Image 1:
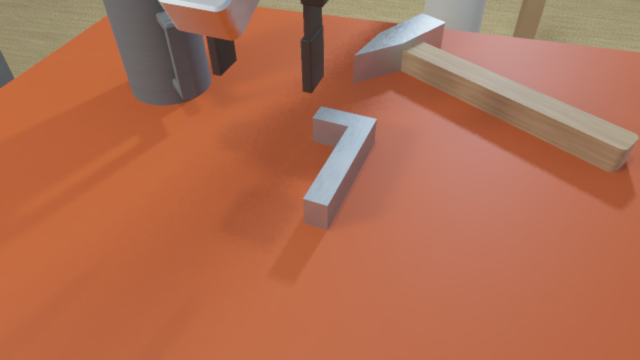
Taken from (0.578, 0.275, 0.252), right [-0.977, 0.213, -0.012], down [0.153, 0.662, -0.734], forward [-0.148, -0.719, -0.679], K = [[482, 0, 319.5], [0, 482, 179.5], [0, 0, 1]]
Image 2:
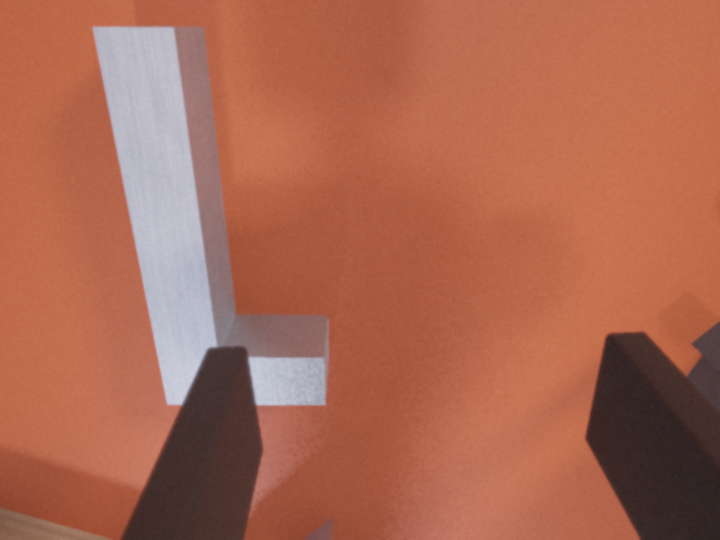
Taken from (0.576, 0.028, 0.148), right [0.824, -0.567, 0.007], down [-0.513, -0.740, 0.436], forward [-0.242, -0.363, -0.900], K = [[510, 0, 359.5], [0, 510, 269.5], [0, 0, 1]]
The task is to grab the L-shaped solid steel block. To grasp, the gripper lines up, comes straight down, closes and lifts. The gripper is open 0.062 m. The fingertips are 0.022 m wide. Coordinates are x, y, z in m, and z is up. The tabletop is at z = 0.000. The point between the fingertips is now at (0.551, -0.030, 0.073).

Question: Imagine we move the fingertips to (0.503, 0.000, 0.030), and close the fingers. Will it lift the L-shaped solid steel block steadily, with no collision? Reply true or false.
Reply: false

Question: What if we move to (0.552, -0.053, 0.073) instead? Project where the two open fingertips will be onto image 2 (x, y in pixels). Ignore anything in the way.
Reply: (329, 472) and (640, 461)

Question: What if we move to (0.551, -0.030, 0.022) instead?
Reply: (289, 276) and (515, 268)

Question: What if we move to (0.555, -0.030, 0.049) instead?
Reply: (287, 321) and (561, 311)

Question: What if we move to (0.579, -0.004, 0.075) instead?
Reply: (287, 209) and (702, 193)

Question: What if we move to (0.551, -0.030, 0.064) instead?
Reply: (264, 369) and (573, 358)

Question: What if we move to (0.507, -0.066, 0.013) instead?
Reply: (254, 408) and (438, 402)
